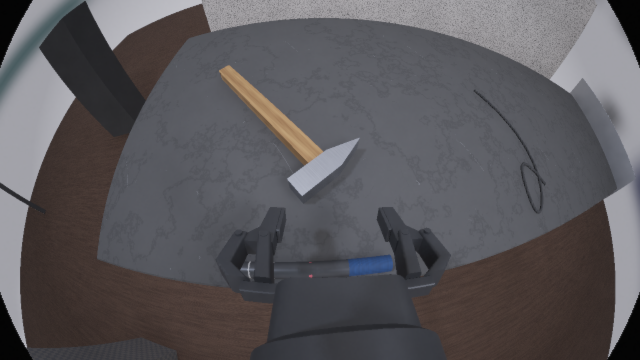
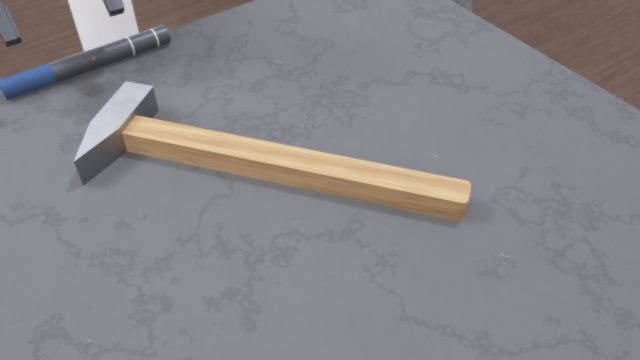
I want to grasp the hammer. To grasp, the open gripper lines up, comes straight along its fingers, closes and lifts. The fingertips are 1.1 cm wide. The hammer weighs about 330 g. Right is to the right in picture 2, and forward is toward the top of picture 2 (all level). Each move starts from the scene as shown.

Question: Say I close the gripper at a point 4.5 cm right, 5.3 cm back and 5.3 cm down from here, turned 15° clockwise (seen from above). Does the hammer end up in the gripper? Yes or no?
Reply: Yes

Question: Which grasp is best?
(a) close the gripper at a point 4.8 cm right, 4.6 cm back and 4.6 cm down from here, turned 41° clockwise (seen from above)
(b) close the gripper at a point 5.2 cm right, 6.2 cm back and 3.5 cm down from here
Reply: (a)

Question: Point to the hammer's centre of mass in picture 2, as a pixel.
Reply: (143, 130)

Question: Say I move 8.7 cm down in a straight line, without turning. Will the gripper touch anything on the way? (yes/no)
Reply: yes

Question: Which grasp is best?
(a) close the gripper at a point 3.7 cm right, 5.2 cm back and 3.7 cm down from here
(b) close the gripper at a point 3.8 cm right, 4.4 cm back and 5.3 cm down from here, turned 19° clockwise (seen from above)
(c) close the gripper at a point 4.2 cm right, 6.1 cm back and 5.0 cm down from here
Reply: (b)
